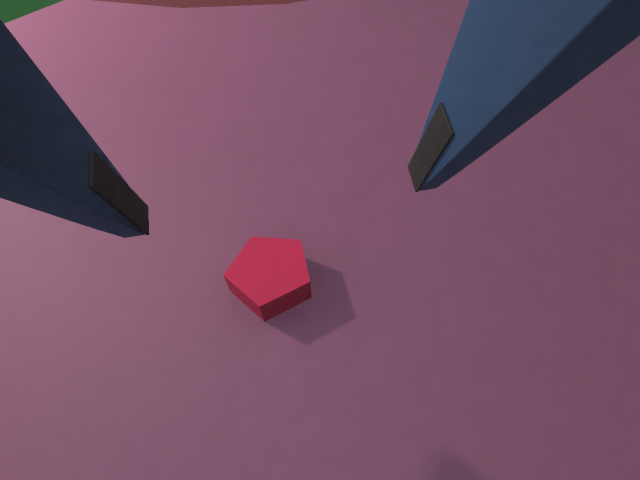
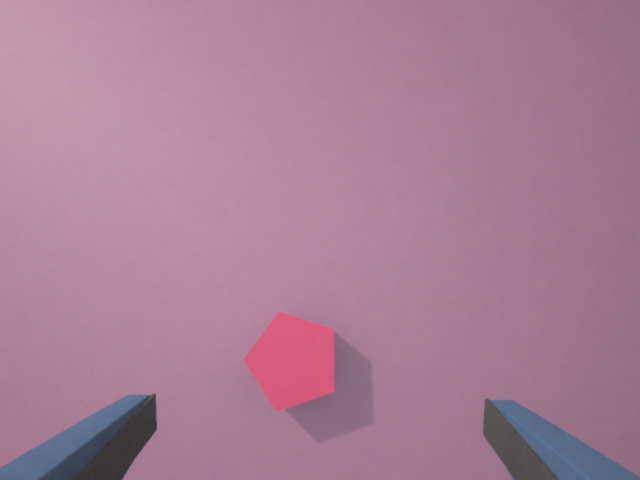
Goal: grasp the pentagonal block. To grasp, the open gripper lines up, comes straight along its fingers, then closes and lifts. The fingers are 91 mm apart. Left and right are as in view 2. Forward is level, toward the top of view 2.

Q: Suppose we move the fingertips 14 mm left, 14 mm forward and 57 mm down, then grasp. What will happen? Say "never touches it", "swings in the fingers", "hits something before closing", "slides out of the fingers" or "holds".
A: holds

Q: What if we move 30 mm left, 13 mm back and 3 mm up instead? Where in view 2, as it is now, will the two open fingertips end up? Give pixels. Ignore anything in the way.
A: [31, 466] and [377, 471]

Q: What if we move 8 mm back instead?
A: [153, 443] and [486, 448]
